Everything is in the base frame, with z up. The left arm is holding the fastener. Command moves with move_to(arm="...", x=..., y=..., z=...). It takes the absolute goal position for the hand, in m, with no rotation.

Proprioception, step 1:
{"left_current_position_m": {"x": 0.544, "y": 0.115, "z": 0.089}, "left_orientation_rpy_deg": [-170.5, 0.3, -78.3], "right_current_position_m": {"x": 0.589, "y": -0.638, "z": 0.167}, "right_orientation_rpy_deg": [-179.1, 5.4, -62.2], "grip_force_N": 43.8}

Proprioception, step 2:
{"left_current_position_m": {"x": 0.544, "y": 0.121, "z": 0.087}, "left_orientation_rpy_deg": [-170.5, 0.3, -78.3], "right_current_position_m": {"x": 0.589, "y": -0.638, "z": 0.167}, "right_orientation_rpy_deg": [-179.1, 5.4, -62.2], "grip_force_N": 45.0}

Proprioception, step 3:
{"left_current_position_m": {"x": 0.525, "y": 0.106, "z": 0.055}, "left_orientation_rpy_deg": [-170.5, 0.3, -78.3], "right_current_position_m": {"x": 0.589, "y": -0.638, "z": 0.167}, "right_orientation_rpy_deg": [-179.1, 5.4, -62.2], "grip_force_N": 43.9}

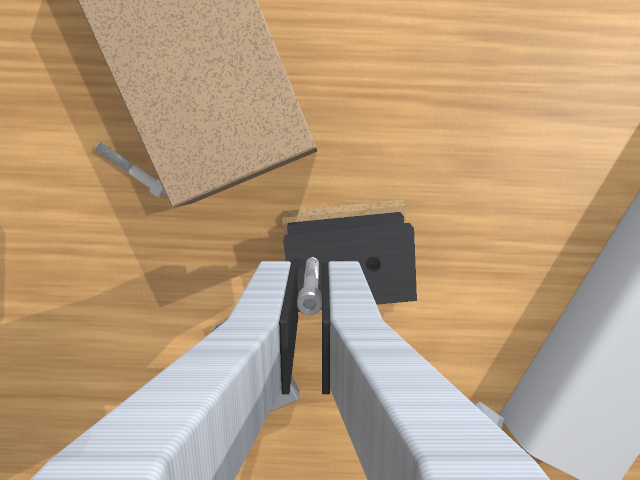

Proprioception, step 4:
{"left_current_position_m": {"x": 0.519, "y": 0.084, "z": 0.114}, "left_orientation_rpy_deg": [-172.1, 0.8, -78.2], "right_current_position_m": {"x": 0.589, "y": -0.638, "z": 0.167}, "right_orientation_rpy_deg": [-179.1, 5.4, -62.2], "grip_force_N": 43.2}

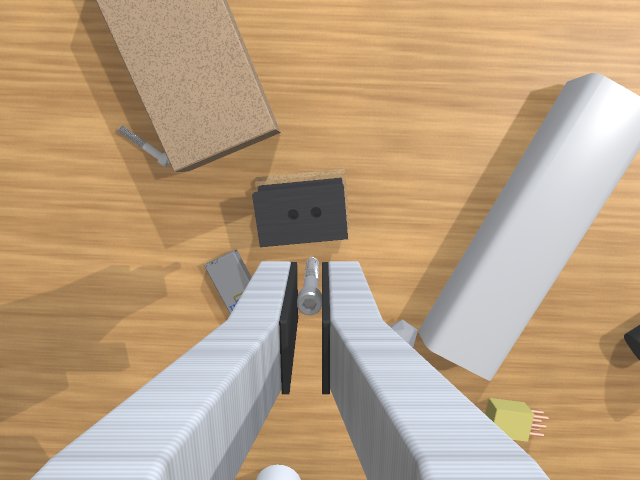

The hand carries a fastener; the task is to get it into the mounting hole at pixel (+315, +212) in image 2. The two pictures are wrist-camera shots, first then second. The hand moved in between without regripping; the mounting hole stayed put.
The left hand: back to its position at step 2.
move_to(arm="left", x=0.544, y=0.121, z=0.087)

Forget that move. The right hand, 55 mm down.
move_to(arm="right", x=0.589, y=-0.638, z=0.112)
